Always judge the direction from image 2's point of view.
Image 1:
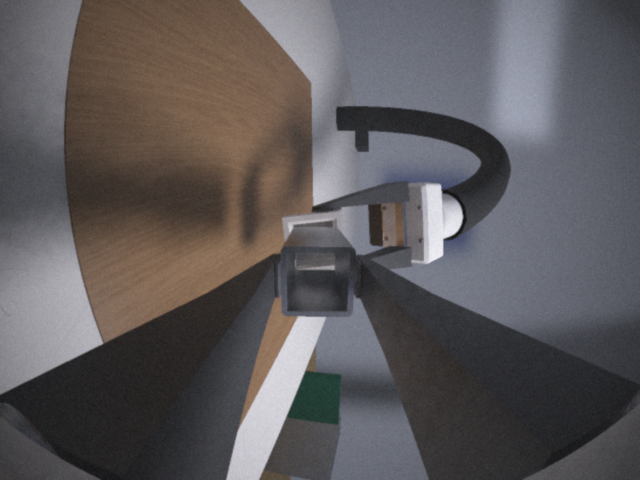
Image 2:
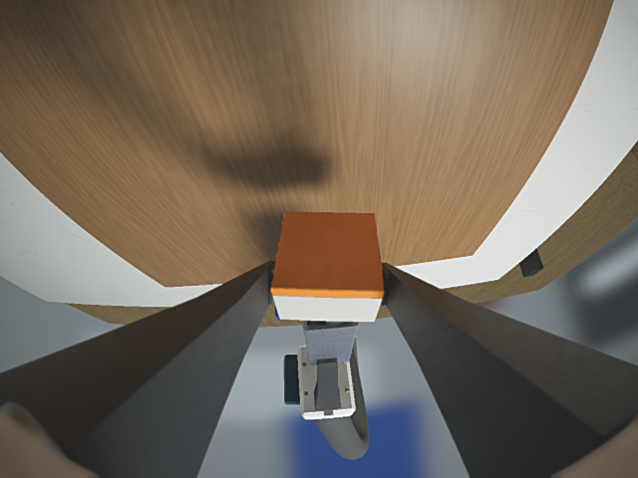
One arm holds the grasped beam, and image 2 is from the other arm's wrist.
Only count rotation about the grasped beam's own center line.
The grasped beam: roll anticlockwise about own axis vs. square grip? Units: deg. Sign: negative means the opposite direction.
0
